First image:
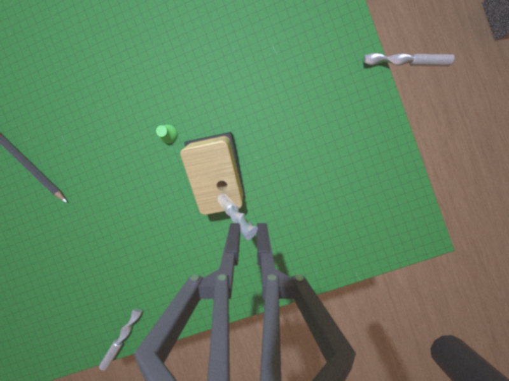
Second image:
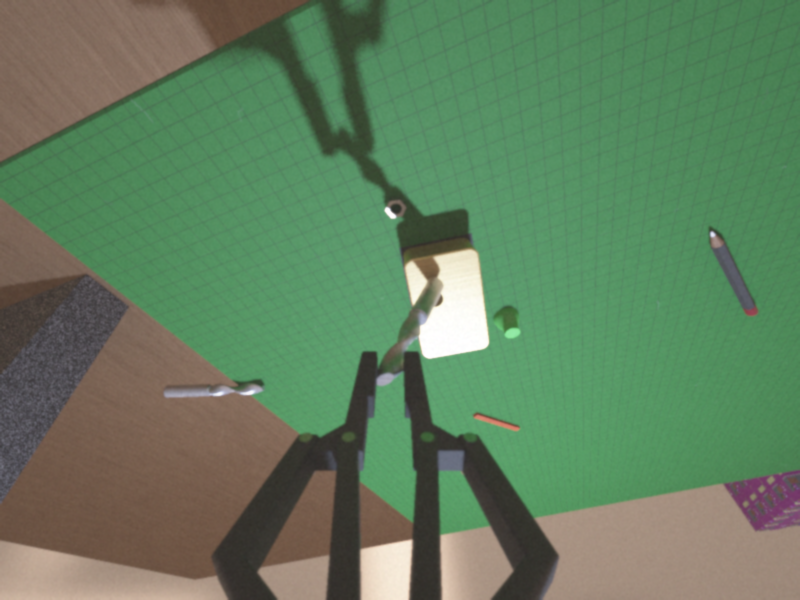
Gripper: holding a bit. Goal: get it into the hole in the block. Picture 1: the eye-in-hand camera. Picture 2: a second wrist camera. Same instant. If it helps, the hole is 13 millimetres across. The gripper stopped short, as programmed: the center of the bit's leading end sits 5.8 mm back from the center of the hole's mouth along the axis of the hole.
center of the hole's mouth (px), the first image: (222, 185)
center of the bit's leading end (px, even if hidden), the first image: (222, 198)
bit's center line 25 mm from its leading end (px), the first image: (227, 205)
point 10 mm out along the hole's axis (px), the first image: (220, 189)
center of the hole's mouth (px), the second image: (434, 299)
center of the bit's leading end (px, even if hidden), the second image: (435, 284)
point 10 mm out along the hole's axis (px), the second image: (436, 304)
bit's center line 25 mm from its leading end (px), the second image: (426, 302)
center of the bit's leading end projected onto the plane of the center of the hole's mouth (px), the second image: (434, 281)
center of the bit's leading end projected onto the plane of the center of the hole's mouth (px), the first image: (223, 196)
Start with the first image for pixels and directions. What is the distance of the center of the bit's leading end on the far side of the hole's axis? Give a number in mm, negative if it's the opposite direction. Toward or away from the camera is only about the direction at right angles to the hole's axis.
13
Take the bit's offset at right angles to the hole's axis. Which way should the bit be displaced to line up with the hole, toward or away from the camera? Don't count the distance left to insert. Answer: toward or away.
toward
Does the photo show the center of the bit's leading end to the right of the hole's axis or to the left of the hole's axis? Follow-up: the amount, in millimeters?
5 mm right
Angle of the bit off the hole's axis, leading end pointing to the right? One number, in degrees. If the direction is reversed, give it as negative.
-15.9
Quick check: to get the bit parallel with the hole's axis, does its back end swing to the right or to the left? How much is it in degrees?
15.9° left
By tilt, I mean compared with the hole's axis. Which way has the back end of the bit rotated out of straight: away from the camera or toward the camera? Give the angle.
Toward the camera, 14.7°
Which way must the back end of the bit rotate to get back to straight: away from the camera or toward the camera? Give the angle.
Away from the camera, 14.7°
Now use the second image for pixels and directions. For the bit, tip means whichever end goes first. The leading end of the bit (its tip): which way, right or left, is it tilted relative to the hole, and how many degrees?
Right, 21.4°
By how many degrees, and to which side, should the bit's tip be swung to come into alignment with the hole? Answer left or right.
21.4 degrees, left
